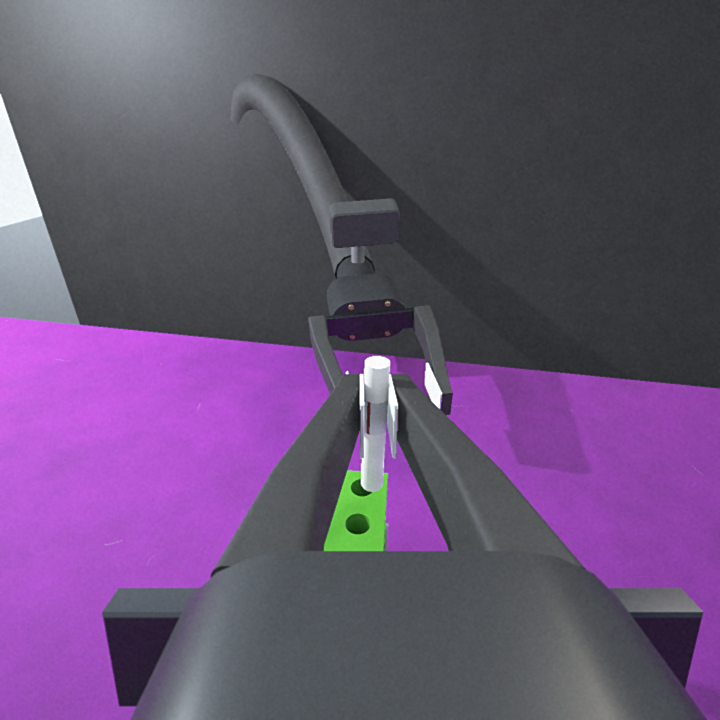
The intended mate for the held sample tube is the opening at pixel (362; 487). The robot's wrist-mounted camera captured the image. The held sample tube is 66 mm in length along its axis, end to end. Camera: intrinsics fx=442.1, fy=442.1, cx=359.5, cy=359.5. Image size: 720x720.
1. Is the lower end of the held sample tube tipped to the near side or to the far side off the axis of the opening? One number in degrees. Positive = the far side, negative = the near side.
-2

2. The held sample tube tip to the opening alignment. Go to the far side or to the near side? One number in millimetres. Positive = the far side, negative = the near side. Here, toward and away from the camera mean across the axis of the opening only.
6.8

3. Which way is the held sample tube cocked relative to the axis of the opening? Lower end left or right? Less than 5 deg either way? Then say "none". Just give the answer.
none
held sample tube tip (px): [371, 484]
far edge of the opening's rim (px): [362, 479]
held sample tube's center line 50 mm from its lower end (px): [376, 395]
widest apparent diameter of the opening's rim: 23 px
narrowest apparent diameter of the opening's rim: 17 px
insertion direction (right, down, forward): [0.00, 0.87, 0.50]
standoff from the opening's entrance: 9.1 mm
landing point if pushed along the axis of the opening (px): [371, 498]
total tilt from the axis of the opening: 2 deg
